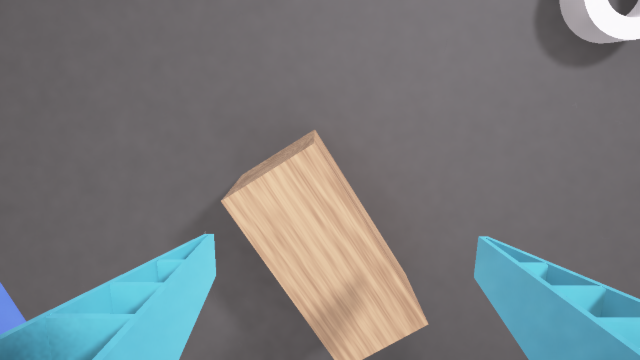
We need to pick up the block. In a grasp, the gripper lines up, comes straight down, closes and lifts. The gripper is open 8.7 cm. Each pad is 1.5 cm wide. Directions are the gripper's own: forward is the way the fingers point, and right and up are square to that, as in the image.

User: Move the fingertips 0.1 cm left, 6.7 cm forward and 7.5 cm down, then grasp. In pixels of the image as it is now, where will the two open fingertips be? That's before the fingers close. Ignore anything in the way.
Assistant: [250, 330] and [410, 331]

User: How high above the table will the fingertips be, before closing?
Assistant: 3.0 cm

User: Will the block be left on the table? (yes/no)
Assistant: yes

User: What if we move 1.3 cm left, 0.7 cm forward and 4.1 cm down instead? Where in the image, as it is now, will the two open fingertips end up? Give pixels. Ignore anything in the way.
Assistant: [189, 349] and [421, 351]

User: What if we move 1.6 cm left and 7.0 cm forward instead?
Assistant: [219, 195] and [391, 196]
